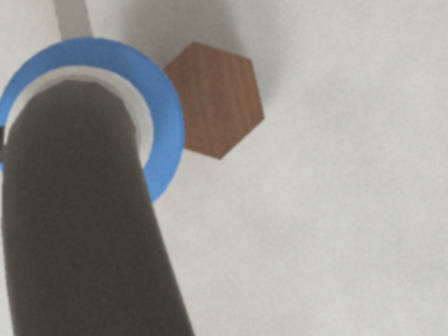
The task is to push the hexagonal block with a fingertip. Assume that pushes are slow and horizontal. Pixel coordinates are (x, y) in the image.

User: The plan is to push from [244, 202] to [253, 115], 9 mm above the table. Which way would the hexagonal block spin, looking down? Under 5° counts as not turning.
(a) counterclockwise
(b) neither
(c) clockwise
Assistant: a
